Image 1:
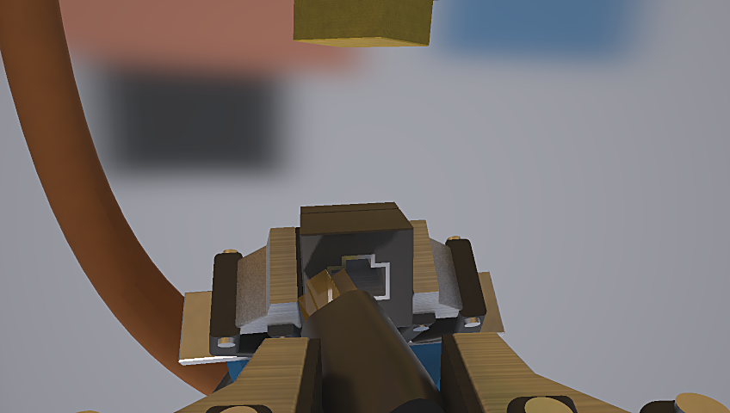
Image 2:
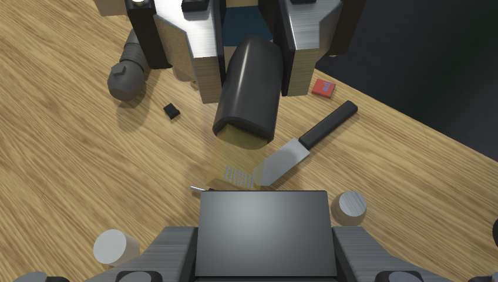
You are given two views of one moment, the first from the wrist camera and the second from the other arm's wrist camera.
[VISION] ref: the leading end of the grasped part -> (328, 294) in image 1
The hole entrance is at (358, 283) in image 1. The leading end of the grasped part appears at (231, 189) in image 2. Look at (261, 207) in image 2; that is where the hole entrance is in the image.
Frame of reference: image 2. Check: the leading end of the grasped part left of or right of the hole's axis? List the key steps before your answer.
Leading end at (231, 189), hole at (261, 207)
Gap along the axis ≈ 4.2 mm
Pushed straight in, it lands at (231, 206)
Its miss has a component of 30.4 px left
Scale that way ≈ 4.28 px/mm
Offset = 30.4 / 4.28 = 7.1 mm
=> Left
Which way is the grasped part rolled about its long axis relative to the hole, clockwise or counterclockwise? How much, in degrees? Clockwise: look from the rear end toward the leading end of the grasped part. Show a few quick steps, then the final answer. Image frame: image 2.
Across its leading end, its midline runs from (209, 182) to (252, 196)
Matched to the hole, that would run from (208, 186) to (255, 193)
So it's rolled about 28° counterclockwise
=> 28° counterclockwise
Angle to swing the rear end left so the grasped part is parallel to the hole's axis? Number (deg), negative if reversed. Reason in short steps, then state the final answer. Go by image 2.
Leading end at (231, 189)
30 mm back along its center line: (251, 90)
If it were straight, that would be at (234, 89)
The difference has a component of 16.9 px right
At about 3.52 px/mm, that's 16.9 / 3.52 = 4.8 mm
Its rear end leans asin(4.8 / 30) = 9° that way, so its leading end points left
=> 9
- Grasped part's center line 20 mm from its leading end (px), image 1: (352, 343)
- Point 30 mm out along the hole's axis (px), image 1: (380, 360)
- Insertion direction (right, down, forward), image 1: [-0.13, -0.28, 0.95]
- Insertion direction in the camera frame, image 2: [0.00, 0.89, -0.46]
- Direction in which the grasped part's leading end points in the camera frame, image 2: [-0.16, 0.88, -0.45]
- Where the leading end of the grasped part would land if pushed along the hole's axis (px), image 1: (327, 286)
